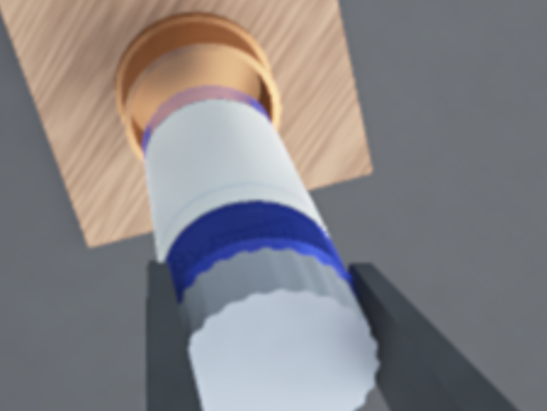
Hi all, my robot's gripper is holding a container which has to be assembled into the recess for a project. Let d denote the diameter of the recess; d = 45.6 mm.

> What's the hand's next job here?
It's lined up and straight, so push it straight in.

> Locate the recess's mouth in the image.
(202, 116)

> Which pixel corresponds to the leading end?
(206, 141)

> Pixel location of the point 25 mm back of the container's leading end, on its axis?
(221, 186)

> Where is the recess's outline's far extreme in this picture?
(221, 175)

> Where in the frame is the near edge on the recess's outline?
(181, 54)

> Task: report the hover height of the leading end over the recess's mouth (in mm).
17.9

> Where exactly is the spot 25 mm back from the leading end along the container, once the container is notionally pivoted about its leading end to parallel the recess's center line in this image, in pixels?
(221, 186)

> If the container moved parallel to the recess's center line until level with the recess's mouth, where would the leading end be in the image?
(197, 114)
